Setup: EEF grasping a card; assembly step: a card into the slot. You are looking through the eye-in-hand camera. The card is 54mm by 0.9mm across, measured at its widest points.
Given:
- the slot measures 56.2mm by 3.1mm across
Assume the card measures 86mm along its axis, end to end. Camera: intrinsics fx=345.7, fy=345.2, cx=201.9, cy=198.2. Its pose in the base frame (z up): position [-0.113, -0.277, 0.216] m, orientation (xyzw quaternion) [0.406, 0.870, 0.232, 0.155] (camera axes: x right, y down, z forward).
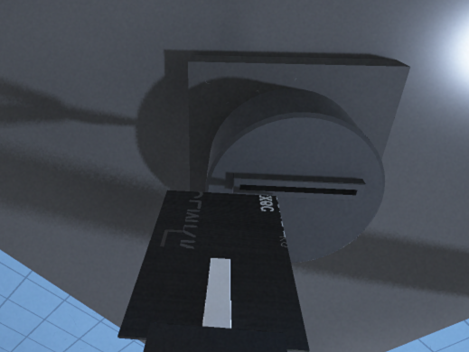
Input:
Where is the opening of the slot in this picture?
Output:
[297, 189]
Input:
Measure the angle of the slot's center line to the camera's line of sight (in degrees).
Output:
32°
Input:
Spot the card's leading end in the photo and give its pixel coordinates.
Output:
[221, 193]
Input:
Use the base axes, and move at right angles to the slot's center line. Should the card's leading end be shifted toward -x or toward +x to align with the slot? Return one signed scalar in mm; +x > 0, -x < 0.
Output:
-25
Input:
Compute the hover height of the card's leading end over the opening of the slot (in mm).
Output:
2 mm
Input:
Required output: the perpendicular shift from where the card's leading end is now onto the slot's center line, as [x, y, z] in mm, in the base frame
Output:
[-25.3, 27.2, 0.0]
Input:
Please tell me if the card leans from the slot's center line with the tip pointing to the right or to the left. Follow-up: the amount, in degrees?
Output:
0°
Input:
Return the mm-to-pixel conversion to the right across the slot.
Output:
2.1
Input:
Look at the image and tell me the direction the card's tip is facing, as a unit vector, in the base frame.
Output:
[0.02, 0.01, -1.00]
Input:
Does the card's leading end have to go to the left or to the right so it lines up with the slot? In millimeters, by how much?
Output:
right, 37 mm
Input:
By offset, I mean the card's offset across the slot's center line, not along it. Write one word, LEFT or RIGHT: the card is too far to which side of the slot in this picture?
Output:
LEFT
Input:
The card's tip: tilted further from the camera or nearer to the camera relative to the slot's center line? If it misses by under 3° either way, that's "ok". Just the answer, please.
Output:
ok
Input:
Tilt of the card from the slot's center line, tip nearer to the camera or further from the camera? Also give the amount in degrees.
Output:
further, 1°
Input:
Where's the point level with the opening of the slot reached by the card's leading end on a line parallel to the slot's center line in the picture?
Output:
[221, 191]
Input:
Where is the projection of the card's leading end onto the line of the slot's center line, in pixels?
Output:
[298, 191]
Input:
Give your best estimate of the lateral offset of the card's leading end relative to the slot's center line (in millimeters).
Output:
37 mm
